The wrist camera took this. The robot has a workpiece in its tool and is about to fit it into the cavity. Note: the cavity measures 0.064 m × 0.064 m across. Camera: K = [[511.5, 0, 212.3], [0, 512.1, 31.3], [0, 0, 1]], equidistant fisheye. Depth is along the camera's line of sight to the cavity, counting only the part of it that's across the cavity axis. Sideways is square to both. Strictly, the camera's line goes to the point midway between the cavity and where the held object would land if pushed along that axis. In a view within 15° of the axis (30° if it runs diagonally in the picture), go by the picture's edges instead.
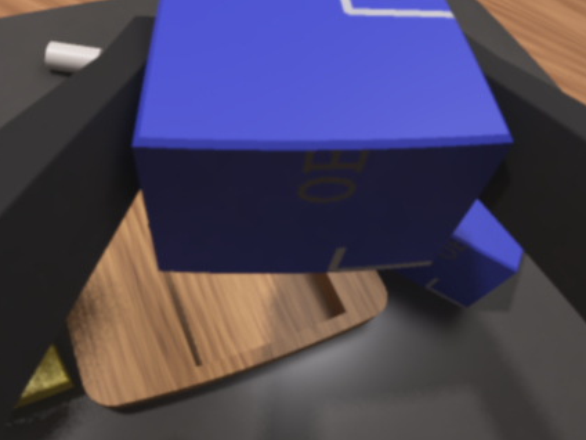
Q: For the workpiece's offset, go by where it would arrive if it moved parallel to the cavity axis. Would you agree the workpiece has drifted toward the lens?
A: Yes

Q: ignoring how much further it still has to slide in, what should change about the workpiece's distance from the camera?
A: make it farther

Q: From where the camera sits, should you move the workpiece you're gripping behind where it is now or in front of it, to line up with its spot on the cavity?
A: Behind

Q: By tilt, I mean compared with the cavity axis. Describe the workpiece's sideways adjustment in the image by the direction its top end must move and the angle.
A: Right, 7°

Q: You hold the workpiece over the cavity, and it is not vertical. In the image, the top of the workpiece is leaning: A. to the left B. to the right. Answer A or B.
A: A

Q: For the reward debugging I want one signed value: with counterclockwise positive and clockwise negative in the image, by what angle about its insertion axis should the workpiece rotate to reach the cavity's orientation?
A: 22°

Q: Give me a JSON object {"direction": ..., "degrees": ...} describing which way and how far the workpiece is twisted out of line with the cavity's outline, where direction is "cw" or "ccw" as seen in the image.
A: {"direction": "cw", "degrees": 22}

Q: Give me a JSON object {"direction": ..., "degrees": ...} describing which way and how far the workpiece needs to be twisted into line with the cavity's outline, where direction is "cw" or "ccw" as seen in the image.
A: {"direction": "ccw", "degrees": 22}
